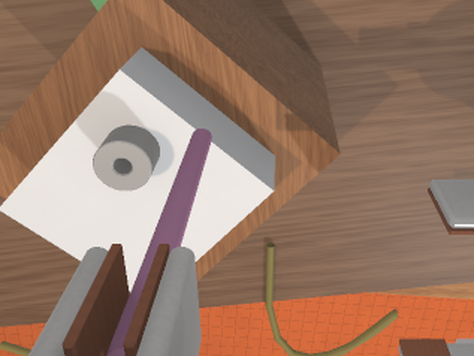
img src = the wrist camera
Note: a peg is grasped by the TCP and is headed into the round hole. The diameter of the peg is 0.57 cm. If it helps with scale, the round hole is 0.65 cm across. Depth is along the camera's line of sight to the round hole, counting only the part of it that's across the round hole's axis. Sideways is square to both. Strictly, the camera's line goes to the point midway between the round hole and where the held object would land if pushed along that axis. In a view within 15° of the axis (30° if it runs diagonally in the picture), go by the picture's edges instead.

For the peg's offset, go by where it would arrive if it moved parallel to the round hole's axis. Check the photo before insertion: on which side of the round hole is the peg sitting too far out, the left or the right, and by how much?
The right, 17.8 mm
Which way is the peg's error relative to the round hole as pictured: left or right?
Right
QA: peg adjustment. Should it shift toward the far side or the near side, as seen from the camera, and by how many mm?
Far side, 36.5 mm
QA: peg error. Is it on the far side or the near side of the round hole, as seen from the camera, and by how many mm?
Near side, 36.5 mm
